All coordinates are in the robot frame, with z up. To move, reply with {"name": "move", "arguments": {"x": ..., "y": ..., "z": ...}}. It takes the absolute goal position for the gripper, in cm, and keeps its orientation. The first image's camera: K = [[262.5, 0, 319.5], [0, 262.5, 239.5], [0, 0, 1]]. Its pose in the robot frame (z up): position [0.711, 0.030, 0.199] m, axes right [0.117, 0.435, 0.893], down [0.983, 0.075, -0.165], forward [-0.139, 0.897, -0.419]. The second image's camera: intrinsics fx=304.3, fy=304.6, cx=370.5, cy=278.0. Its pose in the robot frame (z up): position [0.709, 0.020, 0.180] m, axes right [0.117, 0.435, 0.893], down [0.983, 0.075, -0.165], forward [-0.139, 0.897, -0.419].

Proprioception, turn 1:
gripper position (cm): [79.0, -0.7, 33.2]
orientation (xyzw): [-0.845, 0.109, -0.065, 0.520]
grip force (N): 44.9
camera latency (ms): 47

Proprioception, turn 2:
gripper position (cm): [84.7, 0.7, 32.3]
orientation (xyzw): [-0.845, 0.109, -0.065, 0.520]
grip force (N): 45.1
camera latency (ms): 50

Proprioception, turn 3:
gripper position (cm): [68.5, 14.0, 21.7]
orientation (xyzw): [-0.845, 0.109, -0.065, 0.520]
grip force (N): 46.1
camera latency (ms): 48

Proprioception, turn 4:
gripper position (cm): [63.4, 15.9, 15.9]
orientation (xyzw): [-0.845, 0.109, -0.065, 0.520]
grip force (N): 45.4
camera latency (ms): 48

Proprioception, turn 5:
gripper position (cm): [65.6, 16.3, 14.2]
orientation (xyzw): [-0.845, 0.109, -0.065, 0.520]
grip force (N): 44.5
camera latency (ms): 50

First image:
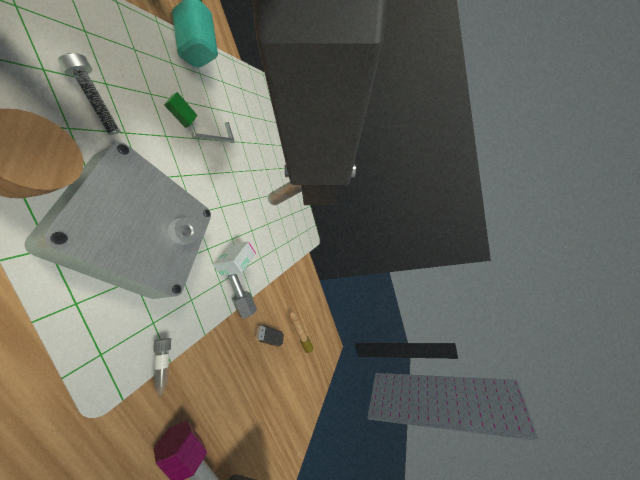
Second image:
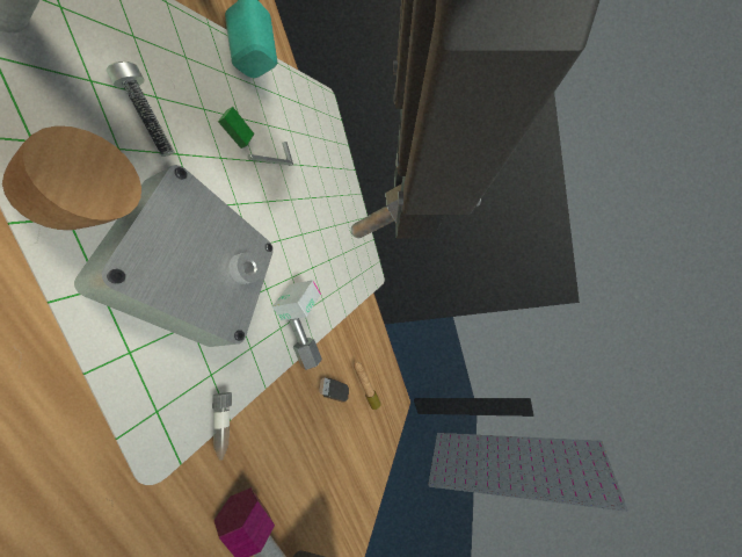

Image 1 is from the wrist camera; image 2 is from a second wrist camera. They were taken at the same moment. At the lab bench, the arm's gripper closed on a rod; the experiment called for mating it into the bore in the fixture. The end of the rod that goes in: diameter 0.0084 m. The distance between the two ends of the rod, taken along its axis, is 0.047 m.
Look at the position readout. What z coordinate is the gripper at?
14.2 cm
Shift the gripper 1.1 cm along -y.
{"name": "move", "arguments": {"x": 65.6, "y": 15.2, "z": 14.2}}
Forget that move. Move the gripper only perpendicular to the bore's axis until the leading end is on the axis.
{"name": "move", "arguments": {"x": 66.0, "y": 16.3, "z": 14.2}}
